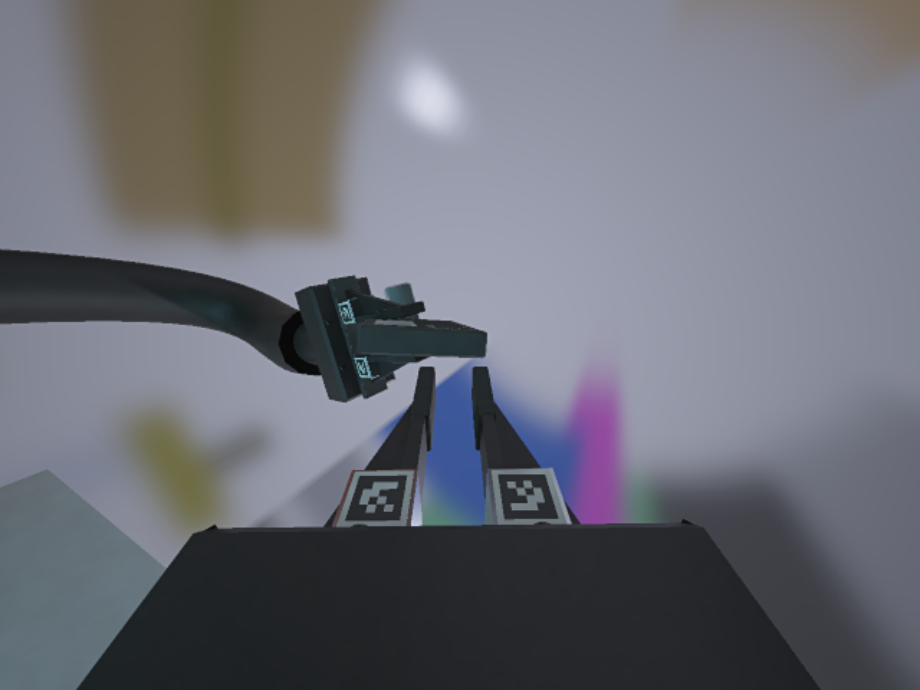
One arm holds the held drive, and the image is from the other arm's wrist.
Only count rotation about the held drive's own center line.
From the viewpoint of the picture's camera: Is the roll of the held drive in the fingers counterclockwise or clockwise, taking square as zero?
Clockwise
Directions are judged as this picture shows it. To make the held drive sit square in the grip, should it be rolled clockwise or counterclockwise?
Counterclockwise
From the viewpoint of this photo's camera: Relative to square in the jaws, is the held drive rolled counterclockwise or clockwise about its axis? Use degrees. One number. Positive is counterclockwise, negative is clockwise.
-18
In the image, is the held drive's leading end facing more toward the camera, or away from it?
Toward
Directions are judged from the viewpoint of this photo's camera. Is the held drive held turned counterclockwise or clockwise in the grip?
Clockwise
